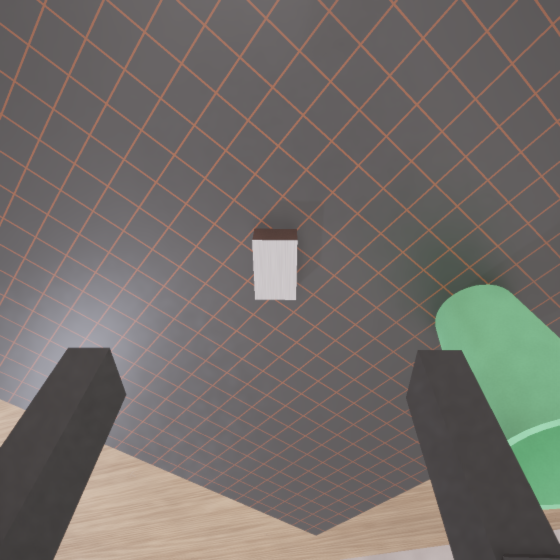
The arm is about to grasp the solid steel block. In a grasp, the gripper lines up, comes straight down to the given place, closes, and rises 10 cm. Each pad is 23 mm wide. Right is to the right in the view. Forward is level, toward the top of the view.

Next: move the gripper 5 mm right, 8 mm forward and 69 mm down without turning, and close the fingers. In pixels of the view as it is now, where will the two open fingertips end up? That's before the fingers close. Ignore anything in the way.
(179, 251) and (388, 251)

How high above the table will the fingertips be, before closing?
6 mm

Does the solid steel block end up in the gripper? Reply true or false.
true

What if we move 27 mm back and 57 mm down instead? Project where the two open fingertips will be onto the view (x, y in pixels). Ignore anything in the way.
(173, 322) and (372, 323)

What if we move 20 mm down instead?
(138, 331) and (397, 333)

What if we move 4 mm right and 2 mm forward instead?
(128, 367) and (422, 369)

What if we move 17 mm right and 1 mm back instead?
(166, 372) and (459, 375)
